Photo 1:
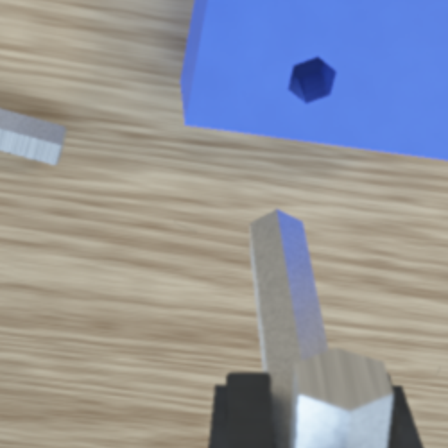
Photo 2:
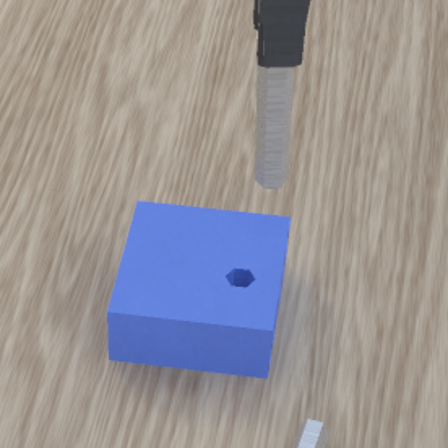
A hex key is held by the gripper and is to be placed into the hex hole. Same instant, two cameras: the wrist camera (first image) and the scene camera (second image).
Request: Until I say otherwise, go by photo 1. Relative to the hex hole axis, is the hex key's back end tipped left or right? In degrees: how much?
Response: 2° left
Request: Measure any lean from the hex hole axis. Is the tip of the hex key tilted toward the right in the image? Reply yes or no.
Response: yes
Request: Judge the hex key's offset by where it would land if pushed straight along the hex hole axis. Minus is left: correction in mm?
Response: 12.9 mm
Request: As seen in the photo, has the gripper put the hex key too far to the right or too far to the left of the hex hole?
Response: It has put it too far to the left.
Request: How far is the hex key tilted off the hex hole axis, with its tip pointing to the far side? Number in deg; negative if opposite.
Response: 3
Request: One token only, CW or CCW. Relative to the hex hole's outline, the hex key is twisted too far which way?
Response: CCW
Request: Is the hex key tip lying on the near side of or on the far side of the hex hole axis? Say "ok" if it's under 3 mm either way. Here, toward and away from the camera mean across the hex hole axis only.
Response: ok
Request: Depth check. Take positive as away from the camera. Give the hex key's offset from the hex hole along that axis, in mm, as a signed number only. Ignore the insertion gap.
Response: +1.6
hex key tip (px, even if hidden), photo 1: [275, 233]
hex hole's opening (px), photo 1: [312, 80]
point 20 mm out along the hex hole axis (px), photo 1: [328, 128]
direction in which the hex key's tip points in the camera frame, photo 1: [-0.01, -0.56, 0.83]
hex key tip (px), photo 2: [271, 180]
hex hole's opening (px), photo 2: [240, 277]
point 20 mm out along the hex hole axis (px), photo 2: [244, 225]
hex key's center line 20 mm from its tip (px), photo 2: [273, 119]
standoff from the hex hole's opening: 44.7 mm
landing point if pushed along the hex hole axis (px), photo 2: [259, 303]
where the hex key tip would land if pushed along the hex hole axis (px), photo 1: [248, 108]
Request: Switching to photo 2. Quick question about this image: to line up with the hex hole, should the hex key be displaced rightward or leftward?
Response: It should be displaced leftward.
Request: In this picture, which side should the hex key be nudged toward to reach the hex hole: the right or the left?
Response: It should be nudged toward the left.
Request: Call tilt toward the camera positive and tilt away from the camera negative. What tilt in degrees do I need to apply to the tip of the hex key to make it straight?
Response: +3°
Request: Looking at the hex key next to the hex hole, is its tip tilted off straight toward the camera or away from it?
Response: Its tip is tilted off away from the camera.
